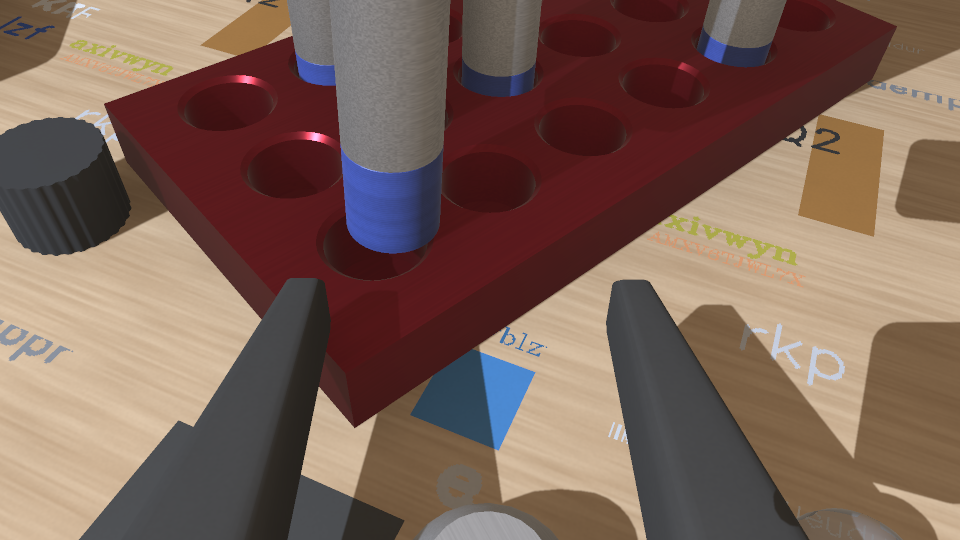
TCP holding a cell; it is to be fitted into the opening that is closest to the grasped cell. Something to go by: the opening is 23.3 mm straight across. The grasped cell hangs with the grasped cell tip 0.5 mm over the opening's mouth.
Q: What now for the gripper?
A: Tilt the cell's rear end 2 degrees left, pivoting on its tip. Shift the cell 4.3 mm left and 4.2 mm to the near side. Then slide it straight in.
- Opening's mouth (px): x=375, y=237
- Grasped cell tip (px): x=393, y=221
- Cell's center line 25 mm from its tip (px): x=392, y=131
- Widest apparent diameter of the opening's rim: 105 px
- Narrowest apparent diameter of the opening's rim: 72 px
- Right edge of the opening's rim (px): x=427, y=233
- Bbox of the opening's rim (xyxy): [322, 202, 427, 275]
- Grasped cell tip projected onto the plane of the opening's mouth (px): x=393, y=223
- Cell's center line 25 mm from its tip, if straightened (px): x=387, y=131
